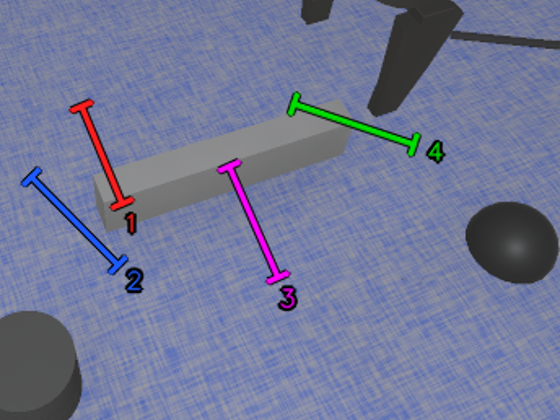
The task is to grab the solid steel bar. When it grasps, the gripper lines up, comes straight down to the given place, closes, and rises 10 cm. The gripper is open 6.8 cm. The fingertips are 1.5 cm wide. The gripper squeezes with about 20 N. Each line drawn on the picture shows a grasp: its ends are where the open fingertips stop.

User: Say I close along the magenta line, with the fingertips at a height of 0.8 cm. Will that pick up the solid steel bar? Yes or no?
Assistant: No
